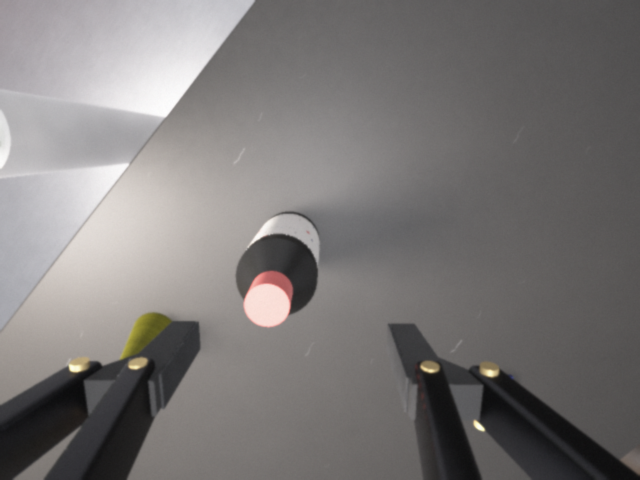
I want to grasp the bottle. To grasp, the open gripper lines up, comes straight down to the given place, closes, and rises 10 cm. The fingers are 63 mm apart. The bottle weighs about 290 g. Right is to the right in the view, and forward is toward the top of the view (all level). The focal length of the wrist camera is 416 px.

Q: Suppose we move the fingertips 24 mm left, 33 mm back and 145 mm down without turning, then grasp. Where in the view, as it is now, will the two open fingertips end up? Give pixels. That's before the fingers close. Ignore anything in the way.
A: (228, 285) and (319, 286)

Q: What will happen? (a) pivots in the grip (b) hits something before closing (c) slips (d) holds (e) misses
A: d
